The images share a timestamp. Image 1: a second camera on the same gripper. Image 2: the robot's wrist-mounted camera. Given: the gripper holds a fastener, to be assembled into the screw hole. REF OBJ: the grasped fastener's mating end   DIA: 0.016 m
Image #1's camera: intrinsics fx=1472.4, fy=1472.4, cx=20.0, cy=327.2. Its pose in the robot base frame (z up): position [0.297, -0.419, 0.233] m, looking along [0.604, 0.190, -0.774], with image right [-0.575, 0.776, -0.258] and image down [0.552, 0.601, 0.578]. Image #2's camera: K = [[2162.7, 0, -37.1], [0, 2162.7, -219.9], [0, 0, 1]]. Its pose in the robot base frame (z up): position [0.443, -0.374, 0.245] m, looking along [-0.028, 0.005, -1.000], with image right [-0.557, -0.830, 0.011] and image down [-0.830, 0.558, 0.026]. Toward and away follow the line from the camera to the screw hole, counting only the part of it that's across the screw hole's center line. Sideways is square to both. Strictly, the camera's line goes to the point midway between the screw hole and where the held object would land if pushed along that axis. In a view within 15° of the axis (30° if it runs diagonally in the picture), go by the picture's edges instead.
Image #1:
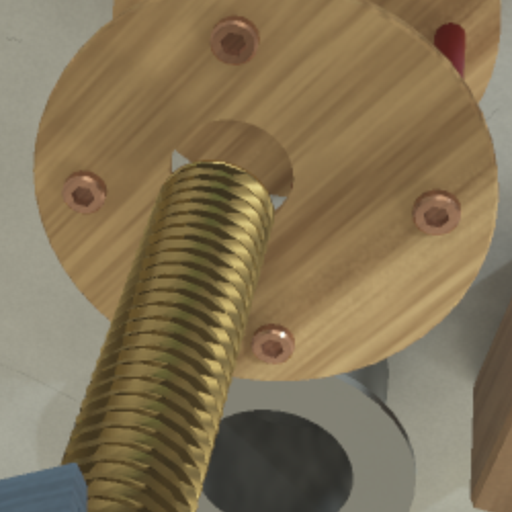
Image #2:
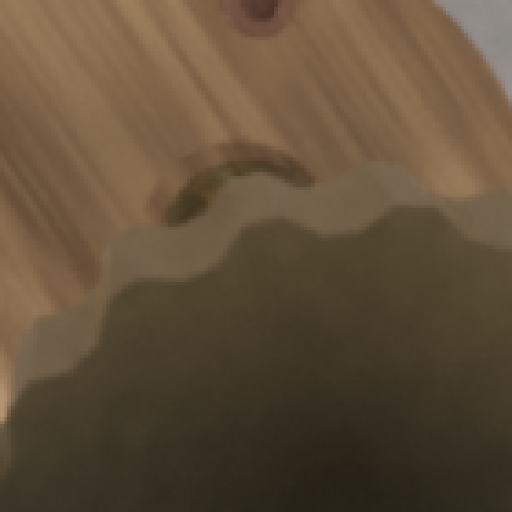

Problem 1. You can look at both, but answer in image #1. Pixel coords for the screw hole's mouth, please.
(230, 175)
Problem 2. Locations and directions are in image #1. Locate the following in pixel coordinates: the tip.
(216, 205)
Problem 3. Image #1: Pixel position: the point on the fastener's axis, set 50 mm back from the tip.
(132, 472)
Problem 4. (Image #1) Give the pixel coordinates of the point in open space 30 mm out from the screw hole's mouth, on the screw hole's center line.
(194, 298)
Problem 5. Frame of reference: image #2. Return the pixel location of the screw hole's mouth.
(237, 237)
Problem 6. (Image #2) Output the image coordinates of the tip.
(249, 249)
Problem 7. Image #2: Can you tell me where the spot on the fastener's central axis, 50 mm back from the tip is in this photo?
(303, 405)
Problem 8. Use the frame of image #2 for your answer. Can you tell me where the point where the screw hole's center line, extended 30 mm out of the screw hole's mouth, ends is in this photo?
(292, 333)
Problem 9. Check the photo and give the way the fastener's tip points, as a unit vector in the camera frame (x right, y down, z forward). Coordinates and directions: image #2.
[0.07, 0.02, 1.00]
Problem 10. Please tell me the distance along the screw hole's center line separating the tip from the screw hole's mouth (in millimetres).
7.8 mm
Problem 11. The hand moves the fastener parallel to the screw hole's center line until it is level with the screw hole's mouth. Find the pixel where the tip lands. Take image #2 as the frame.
(236, 228)
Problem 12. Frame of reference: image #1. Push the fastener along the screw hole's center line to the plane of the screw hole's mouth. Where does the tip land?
(225, 176)
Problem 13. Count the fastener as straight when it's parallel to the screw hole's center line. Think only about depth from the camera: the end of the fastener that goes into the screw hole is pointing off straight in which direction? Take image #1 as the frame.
Toward the camera
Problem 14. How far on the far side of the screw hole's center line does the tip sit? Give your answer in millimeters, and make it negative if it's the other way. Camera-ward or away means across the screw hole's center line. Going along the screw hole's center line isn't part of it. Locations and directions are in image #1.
0.4
